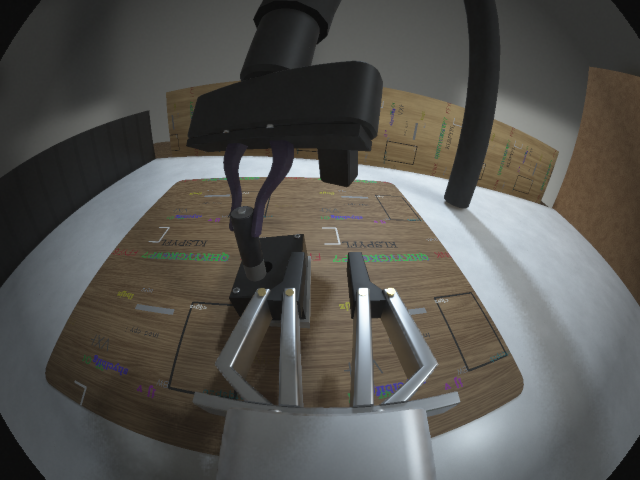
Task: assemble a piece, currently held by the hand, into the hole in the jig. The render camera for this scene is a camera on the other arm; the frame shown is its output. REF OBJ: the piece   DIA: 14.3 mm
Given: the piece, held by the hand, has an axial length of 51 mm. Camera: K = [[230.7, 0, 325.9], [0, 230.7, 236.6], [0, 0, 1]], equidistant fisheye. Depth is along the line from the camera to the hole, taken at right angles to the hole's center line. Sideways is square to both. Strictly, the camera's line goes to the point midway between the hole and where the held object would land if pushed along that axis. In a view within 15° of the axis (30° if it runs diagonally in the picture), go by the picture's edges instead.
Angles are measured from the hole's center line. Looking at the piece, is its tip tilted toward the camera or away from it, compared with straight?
away
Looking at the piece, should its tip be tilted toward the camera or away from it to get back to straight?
toward
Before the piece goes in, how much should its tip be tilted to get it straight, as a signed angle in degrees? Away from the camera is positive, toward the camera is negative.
-5°
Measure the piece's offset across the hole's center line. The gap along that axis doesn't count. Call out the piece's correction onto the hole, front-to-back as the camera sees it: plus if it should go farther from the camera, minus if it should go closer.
+19 mm
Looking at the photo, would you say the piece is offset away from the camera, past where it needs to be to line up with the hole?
No
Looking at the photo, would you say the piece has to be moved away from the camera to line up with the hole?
Yes
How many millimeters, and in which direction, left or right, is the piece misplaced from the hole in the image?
7 mm, left
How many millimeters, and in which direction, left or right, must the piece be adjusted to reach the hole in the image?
7 mm, right
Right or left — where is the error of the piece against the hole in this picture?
Left
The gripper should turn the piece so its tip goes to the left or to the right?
So the tip goes to the right.
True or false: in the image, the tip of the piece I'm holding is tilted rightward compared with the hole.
False
